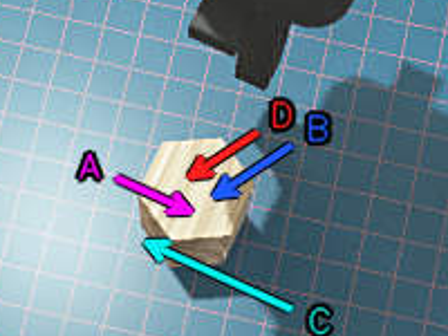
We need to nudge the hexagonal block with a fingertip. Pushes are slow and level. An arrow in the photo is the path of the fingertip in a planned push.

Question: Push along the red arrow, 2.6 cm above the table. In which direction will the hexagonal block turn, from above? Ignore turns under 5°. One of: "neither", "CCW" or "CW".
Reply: CCW
